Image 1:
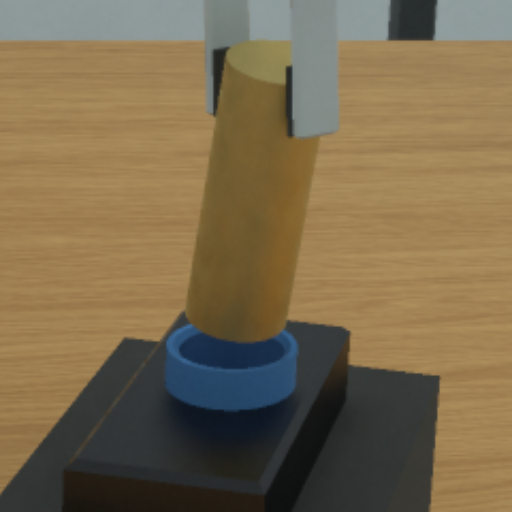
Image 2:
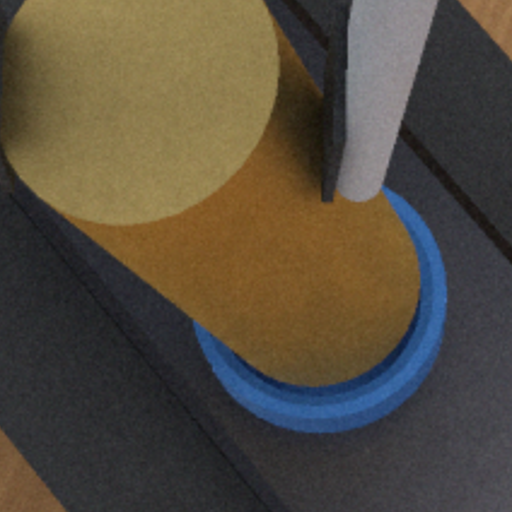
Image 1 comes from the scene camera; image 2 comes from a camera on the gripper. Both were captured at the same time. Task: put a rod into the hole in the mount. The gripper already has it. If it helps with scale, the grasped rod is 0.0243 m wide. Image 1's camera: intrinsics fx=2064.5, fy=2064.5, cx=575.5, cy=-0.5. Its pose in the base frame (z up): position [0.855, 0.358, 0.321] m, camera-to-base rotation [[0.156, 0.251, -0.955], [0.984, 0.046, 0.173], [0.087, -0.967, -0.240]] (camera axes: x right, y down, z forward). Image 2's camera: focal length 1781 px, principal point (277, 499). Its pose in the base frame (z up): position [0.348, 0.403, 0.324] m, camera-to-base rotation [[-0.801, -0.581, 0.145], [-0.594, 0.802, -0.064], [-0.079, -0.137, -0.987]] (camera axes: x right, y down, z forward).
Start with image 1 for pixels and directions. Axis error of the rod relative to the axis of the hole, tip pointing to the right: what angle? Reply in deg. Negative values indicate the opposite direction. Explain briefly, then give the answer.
Tip at (235, 315)
50 mm back along its center line: (267, 128)
If it were straight, that would be at (246, 116)
The difference has a component of 22.3 px to the right
At about 4.35 px/mm, that's 22.3 / 4.35 = 5.1 mm
Its top leans asin(5.1 / 50) = 6° that way, so its tip points to the left
Final answer: -6
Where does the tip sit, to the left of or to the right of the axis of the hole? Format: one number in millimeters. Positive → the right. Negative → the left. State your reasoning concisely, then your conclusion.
Tip at (235, 315), hole at (232, 344)
Gap along the axis ≈ 7.2 mm
Pushed straight in, it lands at (234, 343)
Its miss has a component of 2.1 px to the right
Scale that way ≈ 4.22 px/mm
Offset = 2.1 / 4.22 = 0.5 mm
Final answer: 0.5
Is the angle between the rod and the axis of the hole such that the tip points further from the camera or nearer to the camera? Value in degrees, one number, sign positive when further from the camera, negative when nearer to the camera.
8
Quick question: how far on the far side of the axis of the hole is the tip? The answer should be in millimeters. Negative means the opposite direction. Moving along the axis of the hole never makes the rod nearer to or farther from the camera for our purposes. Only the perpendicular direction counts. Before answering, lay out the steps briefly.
Image 1: tip at (235, 315), hole at (232, 344)
Image 2: tip at (317, 284), hole at (317, 292)
Let g be the gap along the axis, d the offset away from image 1's camera, and s the offset to the right in image 1
s ≈ 0.5 mm
In image 1 it looks 7.0 mm out along the axis: 0.91 g + 0.4 d = 7.0
In image 2 it looks 0.9 mm out along the axis: 0.26 g - 0.74 d - 0.62 s = 0.9
Solving: g = 7.3 mm, d = 0.9 mm
Final answer: 0.9
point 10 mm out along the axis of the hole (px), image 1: (234, 305)
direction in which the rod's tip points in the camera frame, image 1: [-0.20, 0.92, 0.35]
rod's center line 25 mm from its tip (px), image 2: (263, 224)
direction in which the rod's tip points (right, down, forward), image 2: [0.24, 0.13, 0.96]
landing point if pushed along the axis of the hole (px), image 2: (320, 300)
